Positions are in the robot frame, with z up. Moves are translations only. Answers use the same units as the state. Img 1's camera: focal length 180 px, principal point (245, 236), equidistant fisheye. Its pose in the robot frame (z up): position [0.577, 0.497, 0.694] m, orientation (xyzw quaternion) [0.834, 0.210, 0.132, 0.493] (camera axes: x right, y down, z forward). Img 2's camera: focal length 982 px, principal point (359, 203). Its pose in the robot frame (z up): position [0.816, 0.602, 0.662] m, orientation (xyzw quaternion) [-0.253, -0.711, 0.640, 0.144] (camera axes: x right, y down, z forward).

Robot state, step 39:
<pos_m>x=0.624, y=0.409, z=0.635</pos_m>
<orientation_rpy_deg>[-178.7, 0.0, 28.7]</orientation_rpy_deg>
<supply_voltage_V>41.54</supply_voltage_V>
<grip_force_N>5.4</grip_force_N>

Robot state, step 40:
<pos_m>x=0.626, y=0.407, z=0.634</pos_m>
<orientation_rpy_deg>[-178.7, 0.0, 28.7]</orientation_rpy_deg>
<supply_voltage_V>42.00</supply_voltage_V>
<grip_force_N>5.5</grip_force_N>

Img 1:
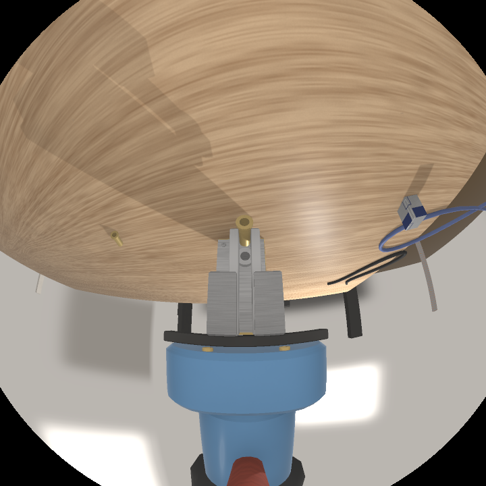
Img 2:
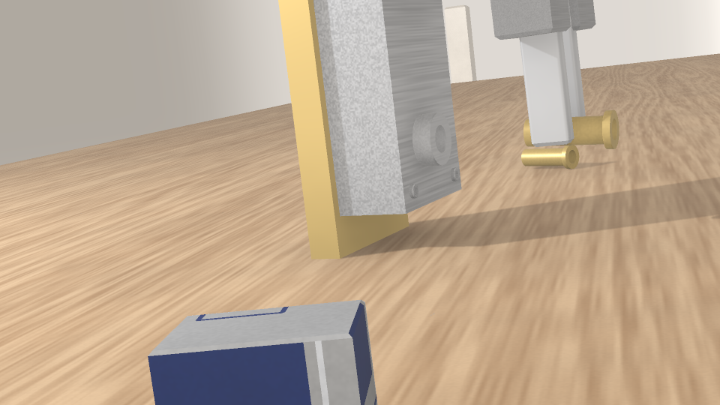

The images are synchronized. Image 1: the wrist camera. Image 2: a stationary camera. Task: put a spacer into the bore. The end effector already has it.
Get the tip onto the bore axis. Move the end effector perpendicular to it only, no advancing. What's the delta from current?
x=0.000, y=0.000, z=0.000
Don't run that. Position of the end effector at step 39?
x=0.624, y=0.409, z=0.635
